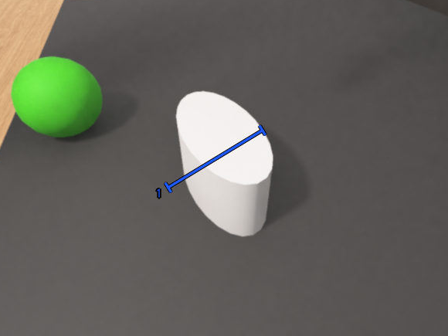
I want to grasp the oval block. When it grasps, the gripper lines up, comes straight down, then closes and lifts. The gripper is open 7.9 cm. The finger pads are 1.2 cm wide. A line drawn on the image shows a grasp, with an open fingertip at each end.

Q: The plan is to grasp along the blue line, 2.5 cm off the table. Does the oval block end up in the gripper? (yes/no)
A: yes
